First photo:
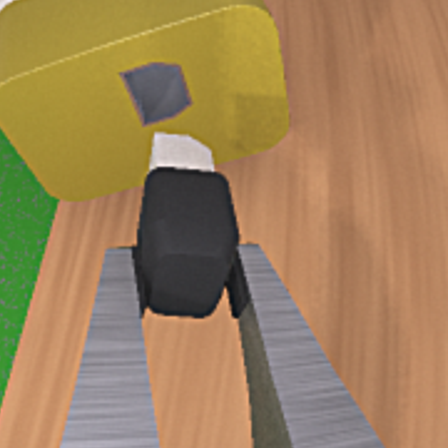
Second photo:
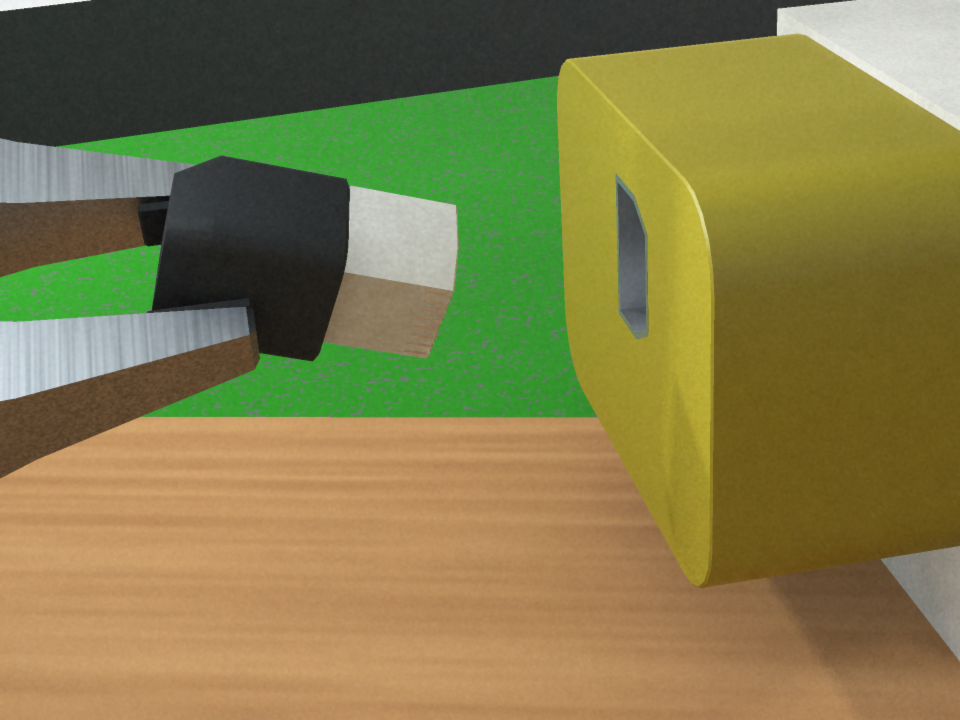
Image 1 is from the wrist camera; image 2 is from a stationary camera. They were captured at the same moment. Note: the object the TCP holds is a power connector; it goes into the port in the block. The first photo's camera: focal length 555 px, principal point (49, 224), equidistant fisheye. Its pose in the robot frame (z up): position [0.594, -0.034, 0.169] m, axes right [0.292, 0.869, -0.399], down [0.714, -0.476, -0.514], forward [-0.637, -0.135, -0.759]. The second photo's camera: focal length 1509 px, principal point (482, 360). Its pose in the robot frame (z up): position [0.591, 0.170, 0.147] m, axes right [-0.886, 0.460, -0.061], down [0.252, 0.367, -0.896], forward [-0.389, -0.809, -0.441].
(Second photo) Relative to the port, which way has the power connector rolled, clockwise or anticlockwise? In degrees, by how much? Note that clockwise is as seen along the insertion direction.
24° clockwise
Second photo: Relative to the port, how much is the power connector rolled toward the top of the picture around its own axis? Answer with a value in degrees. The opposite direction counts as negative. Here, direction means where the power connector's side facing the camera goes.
-24
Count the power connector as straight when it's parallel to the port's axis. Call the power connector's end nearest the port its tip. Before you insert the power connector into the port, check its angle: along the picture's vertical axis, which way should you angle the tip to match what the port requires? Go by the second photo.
Up
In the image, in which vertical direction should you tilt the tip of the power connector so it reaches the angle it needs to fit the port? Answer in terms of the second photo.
Up
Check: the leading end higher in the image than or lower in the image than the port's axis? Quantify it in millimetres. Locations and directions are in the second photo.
0.0 mm
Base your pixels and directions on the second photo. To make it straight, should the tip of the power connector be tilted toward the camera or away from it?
The tip should be tilted 5° toward the camera.
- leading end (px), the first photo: (177, 171)
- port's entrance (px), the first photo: (159, 92)
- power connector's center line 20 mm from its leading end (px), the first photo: (182, 221)
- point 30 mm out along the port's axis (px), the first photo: (177, 172)
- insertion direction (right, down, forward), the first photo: [-0.03, -0.82, 0.57]
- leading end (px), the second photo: (439, 290)
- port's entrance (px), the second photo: (632, 264)
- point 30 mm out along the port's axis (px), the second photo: (437, 290)
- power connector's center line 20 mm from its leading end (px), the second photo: (307, 267)
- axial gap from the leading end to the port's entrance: 29.6 mm
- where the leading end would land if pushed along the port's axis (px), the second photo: (632, 264)
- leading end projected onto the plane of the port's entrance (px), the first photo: (159, 93)
